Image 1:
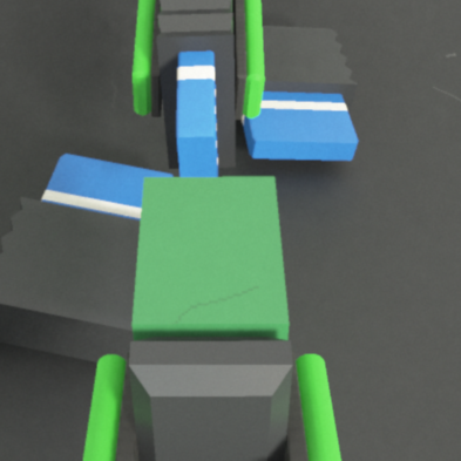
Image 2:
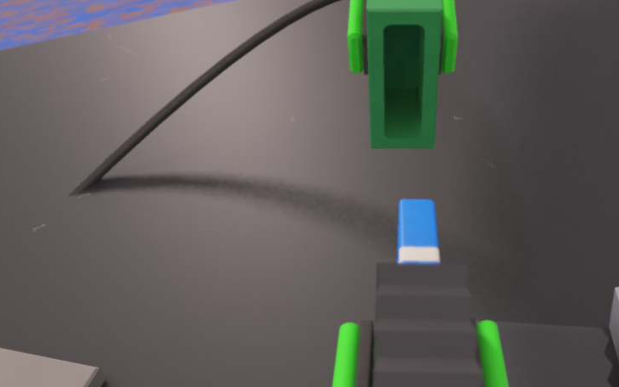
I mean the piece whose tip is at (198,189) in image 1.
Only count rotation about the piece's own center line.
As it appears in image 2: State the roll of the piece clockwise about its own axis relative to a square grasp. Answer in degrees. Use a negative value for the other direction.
+4
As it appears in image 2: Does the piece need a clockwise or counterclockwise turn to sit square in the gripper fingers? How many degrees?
4° counterclockwise
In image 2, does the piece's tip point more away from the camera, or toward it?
Away
